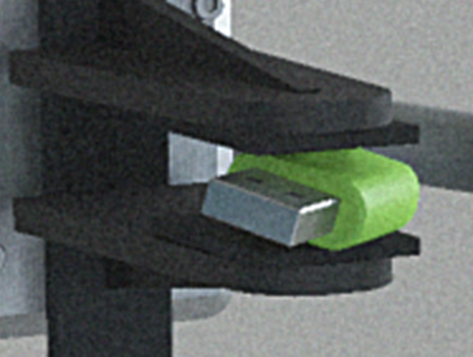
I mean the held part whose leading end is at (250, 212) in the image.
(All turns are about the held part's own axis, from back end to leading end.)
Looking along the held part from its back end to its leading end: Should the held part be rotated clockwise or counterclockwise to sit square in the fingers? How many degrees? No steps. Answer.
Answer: clockwise, 16°

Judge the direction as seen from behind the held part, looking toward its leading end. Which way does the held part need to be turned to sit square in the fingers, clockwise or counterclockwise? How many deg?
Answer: clockwise, 16°
